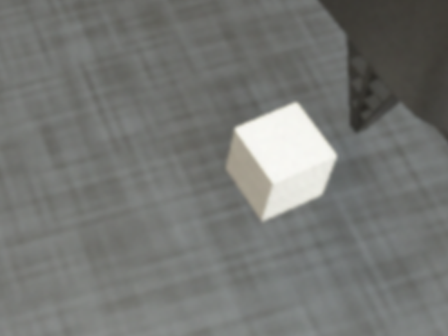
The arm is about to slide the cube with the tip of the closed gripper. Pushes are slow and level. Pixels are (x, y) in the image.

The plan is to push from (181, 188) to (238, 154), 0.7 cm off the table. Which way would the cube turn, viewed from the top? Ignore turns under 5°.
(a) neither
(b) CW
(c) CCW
b
